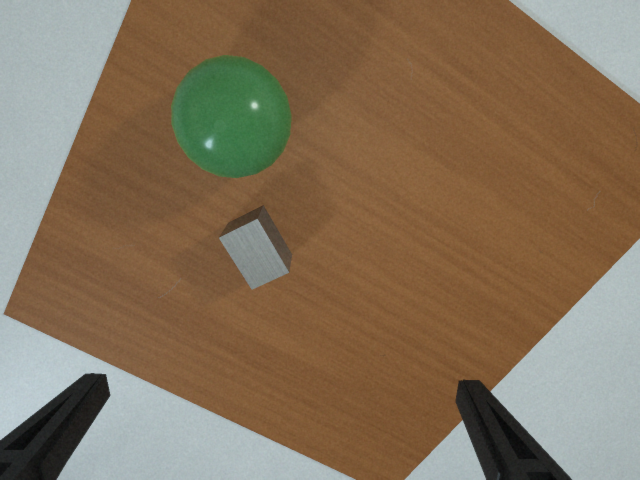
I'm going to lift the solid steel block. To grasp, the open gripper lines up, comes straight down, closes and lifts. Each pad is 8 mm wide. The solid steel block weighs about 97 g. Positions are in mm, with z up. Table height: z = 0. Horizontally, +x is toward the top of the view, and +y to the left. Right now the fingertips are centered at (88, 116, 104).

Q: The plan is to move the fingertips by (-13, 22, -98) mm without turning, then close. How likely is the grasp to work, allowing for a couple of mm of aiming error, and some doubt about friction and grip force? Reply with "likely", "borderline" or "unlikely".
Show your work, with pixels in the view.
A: Open fingertips: (160, 271) and (354, 274)
Their height above the table: 6 mm
Way in: clear.
The fingers overlap it by 15 mm from their tips.
They only catch its edge, so the first finger pushes it aside.
Answer: unlikely

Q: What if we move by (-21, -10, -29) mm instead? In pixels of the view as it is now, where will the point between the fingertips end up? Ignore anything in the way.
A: (319, 379)

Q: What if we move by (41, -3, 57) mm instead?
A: (258, 438)

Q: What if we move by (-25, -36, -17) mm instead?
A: (394, 413)
